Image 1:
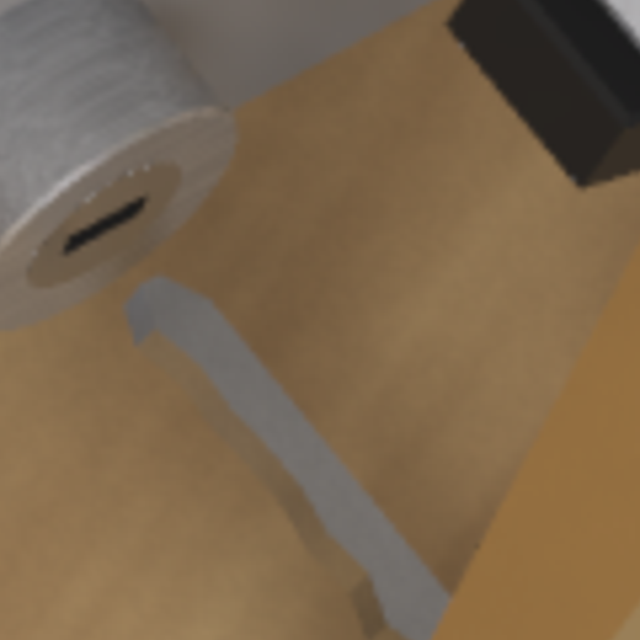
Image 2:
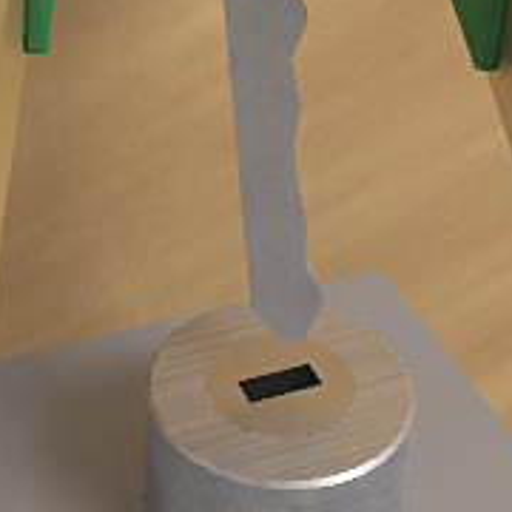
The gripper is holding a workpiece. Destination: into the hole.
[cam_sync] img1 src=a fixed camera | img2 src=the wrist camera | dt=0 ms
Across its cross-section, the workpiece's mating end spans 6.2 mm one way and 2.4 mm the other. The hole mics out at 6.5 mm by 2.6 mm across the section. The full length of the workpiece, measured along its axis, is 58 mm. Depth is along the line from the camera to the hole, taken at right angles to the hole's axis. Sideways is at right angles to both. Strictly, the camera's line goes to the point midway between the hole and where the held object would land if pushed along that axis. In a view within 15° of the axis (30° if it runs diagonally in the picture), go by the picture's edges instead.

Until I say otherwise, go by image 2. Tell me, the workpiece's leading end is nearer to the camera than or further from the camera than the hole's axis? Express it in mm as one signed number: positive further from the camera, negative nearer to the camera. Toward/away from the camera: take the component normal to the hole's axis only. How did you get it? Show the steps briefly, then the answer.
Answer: Image 2: tip at (291, 329), hole at (279, 383)
Image 1: tip at (141, 289), hole at (104, 224)
Let g be the gap along the axis, d the offset away from image 2's camera, and s the offset to the right in image 2
s ≈ 0.7 mm
In image 2 it looks 4.1 mm out along the axis: 0.76 g + 0.66 d = 4.1
In image 1 it looks -0.7 mm across the axis (right is positive): -0.8 d - 0.59 s = -0.7
Solving: g = 5.1 mm, d = 0.4 mm
Answer: 0.4
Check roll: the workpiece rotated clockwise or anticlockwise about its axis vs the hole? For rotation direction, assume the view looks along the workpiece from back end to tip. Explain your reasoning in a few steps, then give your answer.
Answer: Across its tip, its midline runs from (280, 330) to (303, 328)
Matched to the hole, that would run from (281, 333) to (302, 326)
So it's rolled about 21° clockwise
Answer: clockwise
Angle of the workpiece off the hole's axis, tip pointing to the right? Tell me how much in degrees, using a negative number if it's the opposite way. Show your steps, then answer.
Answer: Tip at (291, 329)
20 mm back along its center line: (273, 103)
If it were straight, that would be at (303, 113)
The difference has a component of 30.7 px to the left
At about 13.24 px/mm, that's 30.7 / 13.24 = 2.3 mm
Its back end leans asin(2.3 / 20) = 7° that way, so its tip points to the right
Answer: 7
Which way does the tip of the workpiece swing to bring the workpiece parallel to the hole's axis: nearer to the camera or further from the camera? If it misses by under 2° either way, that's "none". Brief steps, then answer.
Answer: If it were straight, the workpiece would be seen about 51° from end-on
It's seen about 55° from end-on
Its back end leans 55 - 51 = 4° further from the camera, so its tip points nearer to the camera
Answer: further
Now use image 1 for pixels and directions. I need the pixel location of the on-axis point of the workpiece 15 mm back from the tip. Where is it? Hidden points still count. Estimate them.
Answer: (286, 469)
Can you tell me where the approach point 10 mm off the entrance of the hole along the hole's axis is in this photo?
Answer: (196, 340)
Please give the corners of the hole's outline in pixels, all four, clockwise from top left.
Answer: (67, 236), (147, 192), (140, 213), (60, 256)
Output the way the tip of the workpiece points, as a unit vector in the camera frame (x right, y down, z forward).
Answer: [-0.58, -0.77, 0.28]
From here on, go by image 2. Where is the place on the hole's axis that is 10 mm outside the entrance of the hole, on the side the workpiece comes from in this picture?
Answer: (285, 281)
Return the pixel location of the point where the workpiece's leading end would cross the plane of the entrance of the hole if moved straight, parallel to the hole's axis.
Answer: (289, 381)
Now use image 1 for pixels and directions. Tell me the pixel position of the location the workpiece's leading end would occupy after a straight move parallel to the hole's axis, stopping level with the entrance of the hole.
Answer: (94, 230)
